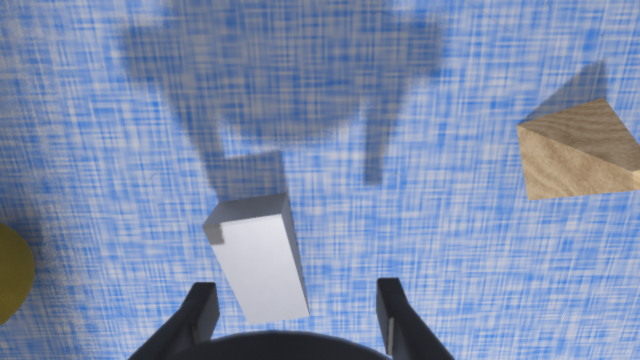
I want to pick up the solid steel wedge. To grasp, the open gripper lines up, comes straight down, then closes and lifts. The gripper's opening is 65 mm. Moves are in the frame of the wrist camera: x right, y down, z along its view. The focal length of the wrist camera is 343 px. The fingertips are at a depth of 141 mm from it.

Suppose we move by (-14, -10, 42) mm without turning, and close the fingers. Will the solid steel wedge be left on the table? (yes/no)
no

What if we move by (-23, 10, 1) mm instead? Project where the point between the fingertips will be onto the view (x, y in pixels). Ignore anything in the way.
(241, 321)

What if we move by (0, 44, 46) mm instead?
(302, 349)
